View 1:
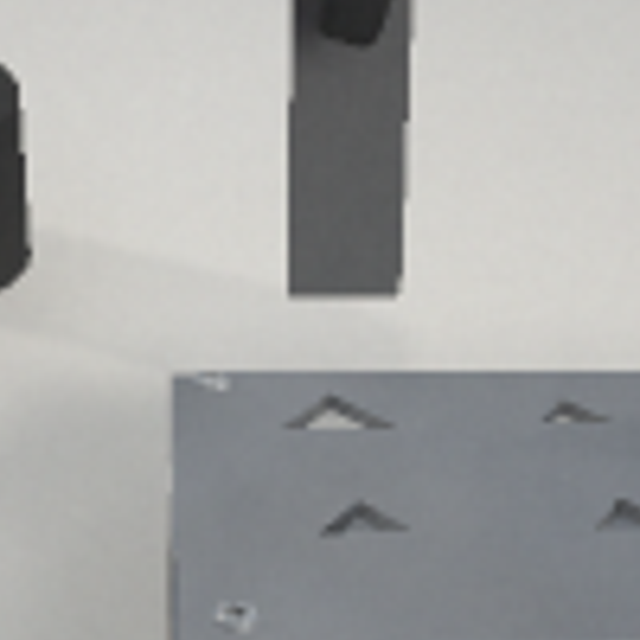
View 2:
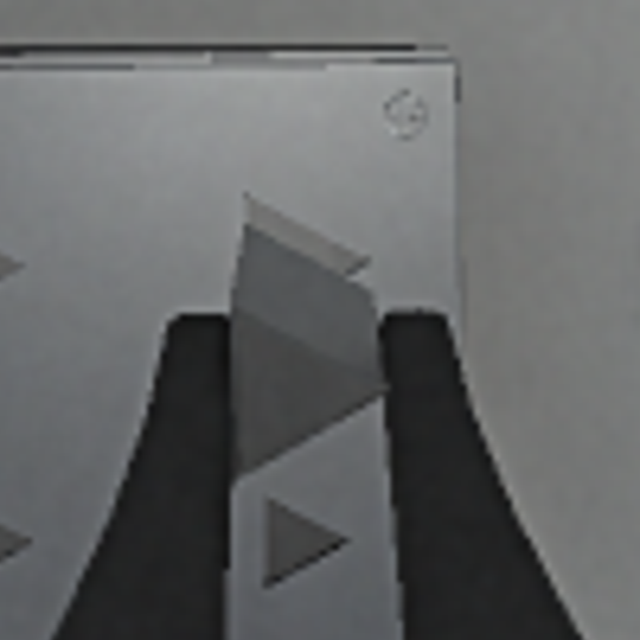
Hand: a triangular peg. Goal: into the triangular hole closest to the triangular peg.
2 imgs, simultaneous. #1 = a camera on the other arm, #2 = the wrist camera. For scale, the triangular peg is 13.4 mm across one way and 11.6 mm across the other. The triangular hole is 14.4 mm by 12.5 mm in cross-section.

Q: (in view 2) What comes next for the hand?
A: It's lined up and straight, so guide it straight in.
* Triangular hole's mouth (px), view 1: (336,417)
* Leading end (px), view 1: (340,290)
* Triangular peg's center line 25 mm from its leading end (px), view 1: (346,75)
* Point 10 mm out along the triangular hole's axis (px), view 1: (338,338)
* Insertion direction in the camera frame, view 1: [-0.02, 0.91, 0.42]
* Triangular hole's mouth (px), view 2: (288,263)
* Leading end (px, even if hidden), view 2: (288,292)
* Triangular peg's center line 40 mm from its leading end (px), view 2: (285,384)
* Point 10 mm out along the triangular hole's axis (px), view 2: (287,280)
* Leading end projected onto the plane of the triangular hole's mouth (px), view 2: (288,264)
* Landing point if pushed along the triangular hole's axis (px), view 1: (337,416)
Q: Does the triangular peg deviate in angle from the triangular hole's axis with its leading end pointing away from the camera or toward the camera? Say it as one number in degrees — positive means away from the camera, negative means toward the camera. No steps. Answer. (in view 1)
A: 0
